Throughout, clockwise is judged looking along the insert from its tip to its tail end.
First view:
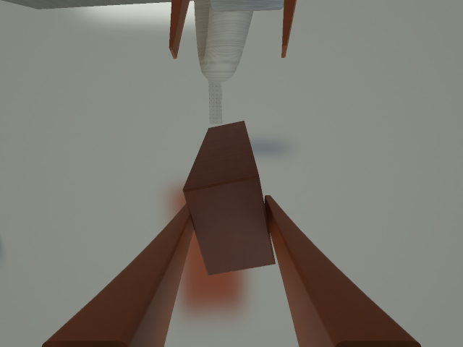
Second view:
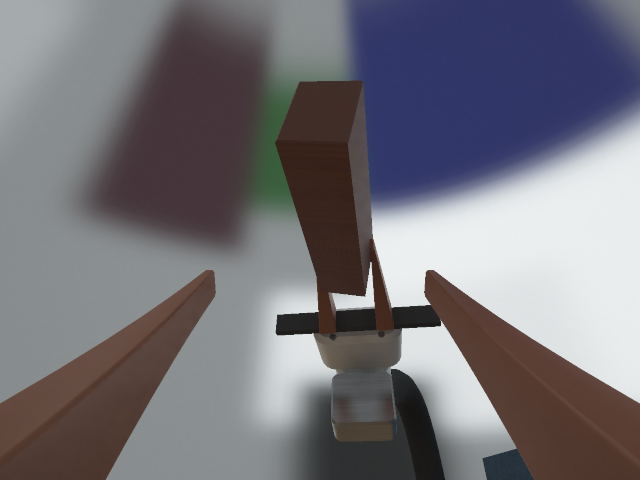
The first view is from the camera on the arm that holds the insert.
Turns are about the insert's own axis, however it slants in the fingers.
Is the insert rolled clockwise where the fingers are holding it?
Yes
